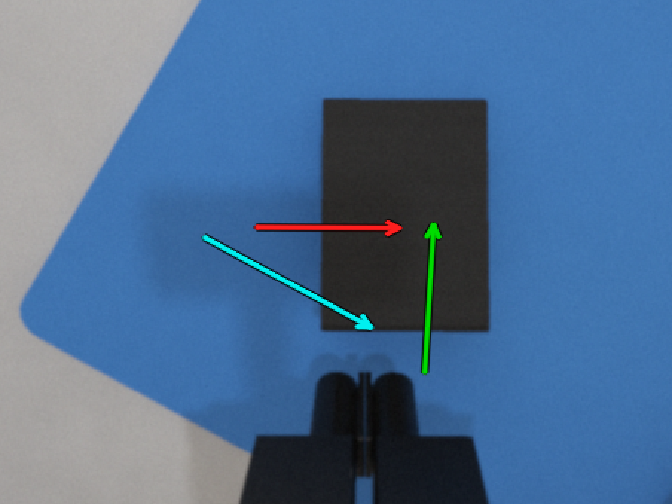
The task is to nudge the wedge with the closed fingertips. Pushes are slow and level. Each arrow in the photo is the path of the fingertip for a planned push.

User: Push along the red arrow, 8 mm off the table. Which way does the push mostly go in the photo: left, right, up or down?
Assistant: right

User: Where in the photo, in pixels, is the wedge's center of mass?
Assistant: (402, 231)

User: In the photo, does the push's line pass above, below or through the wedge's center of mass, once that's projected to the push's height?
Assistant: Through it

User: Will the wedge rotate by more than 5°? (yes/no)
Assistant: no
